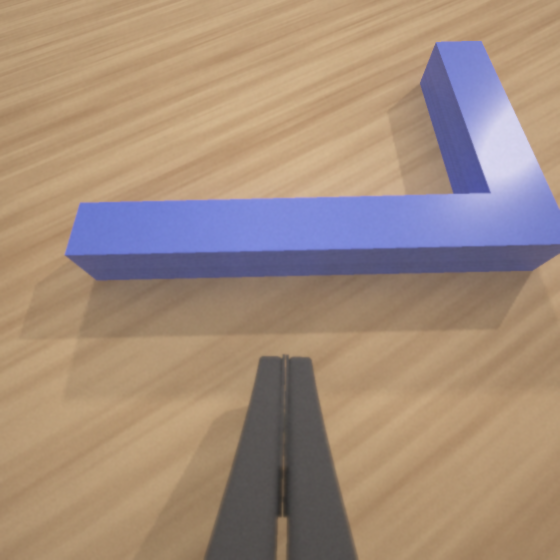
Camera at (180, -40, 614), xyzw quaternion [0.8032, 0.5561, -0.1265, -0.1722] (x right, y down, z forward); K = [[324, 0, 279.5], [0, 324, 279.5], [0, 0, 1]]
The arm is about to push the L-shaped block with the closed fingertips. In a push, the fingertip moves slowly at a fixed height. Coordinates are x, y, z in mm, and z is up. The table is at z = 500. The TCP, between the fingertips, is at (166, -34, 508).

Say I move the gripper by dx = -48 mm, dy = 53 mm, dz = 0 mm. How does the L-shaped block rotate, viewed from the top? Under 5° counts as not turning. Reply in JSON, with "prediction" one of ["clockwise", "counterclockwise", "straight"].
{"prediction": "straight"}

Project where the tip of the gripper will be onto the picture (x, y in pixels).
(368, 208)
